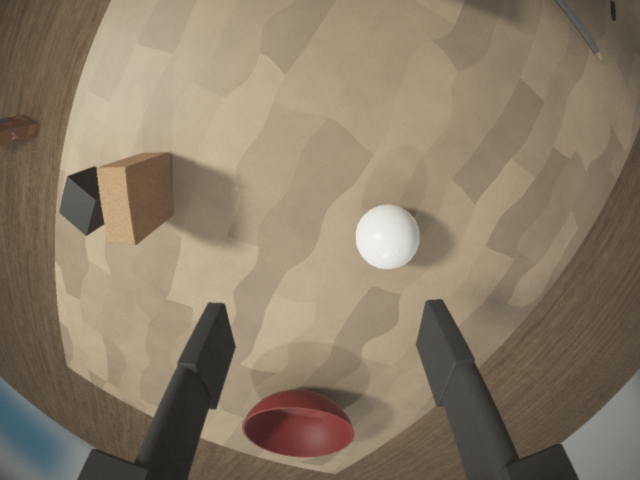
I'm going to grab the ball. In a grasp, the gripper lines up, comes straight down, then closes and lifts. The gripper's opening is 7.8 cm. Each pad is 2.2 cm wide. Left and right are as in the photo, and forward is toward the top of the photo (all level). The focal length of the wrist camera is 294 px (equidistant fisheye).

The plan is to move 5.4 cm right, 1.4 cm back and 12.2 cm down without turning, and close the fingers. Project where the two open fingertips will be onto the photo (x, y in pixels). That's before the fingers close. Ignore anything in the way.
[343, 238] and [436, 237]

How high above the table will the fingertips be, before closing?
3.2 cm

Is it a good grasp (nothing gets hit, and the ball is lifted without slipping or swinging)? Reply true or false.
true
